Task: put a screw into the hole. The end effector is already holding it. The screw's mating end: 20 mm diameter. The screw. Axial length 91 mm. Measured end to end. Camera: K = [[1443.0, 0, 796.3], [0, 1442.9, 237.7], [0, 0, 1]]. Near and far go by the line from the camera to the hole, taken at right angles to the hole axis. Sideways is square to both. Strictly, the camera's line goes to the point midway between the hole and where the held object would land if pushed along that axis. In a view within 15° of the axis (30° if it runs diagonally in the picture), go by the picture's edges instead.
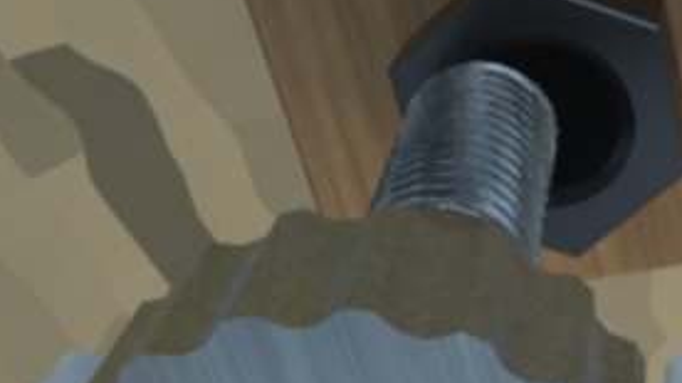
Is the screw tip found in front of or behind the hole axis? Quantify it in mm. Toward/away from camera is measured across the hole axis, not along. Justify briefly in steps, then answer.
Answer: Leading end at [483, 128], hole at [541, 123]
Gap along the axis ≈ 1.5 mm
Pushed straight in, it lands at [485, 124]
Its miss has a component of 20.3 px away from the viewer
Scale that way ≈ 6.79 px/mm
Offset = 20.3 / 6.79 = 3.0 mm
=> Behind, 3.0 mm
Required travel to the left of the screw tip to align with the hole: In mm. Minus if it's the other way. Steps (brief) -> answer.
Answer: Leading end at [483, 128], hole at [541, 123]
Gap along the axis ≈ 1.5 mm
Pushed straight in, it lands at [485, 124]
Its miss has a component of 52.0 px to the left
Scale that way ≈ 7.61 px/mm
Offset = 52.0 / 7.61 = 6.8 mm
=> -6.8
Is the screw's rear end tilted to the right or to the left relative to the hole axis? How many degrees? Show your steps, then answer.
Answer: Leading end at [483, 128]
50 mm back along its center line: [429, 315]
If it were straight, that would be at [404, 316]
The difference has a component of 23.5 px to the right
At about 10.01 px/mm, that's 23.5 / 10.01 = 2.3 mm
Its rear end leans asin(2.3 / 50) = 3° that way, so its leading end points to the left
=> Right, 3°
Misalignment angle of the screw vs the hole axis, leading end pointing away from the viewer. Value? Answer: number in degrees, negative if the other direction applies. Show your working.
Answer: If it were straight, the screw would be seen about 25° from end-on
It's seen about 23° from end-on
Its rear end leans 25 - 23 = 2° toward the viewer, so its leading end points away from the viewer
=> +2
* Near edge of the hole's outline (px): [567, 54]
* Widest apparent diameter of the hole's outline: 162 px
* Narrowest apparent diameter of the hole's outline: 145 px
